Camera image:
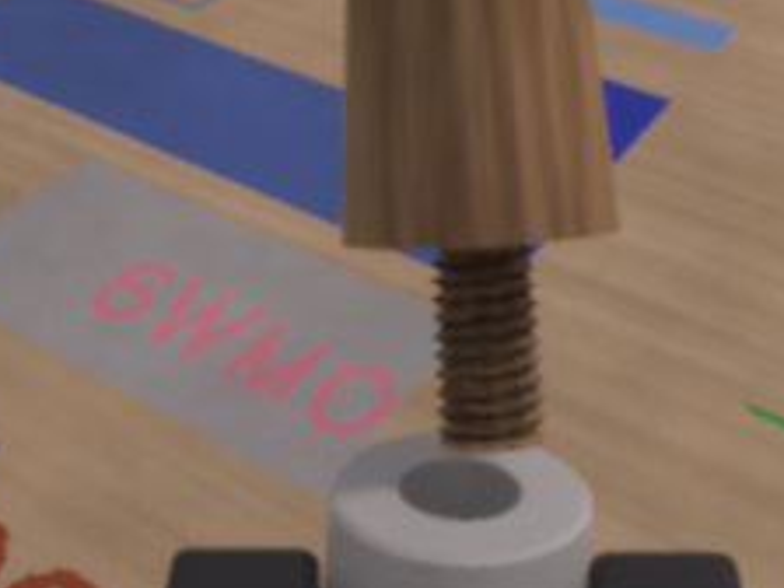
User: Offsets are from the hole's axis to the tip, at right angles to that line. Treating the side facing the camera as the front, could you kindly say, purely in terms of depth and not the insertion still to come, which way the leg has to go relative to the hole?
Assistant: Toward the front
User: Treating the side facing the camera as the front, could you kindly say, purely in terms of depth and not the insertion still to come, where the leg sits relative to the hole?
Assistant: Behind it
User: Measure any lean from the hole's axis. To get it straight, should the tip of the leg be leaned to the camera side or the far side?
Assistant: Lean it 14° to the far side.
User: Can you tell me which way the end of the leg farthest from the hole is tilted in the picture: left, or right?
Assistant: Left
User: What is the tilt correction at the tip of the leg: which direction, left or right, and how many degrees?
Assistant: Left, 6°
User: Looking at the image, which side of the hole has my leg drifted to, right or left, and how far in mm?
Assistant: Right, 2.2 mm
